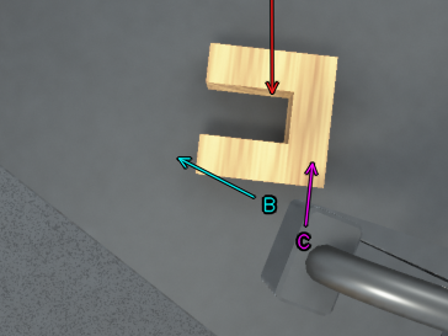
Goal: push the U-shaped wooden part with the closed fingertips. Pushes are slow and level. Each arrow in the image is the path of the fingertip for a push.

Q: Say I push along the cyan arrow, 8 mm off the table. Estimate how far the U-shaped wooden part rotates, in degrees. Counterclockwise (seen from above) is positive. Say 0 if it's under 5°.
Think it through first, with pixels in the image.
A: The push goes from (253, 197) to (179, 158).
In the image, it goes mostly left.
The center of mass is at (272, 118).
The push's line passes below the center of mass.
Pushing left, below the center of mass, turns it clockwise.
Answer: -11
